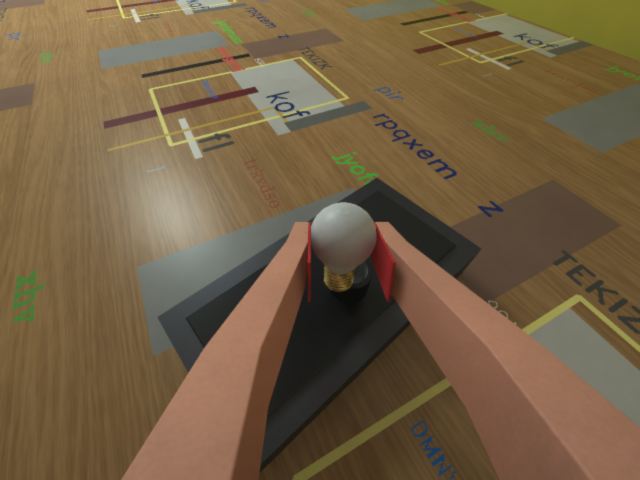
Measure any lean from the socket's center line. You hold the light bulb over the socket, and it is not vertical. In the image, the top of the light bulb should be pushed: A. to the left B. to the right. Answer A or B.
B
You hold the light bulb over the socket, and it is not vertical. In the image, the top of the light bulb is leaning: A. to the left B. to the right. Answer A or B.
A
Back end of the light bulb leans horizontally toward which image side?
Left
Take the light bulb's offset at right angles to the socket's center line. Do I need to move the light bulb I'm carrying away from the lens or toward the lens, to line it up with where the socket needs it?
I need to move it away from the lens.
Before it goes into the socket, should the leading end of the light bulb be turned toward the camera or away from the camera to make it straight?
away
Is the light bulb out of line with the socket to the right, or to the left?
left
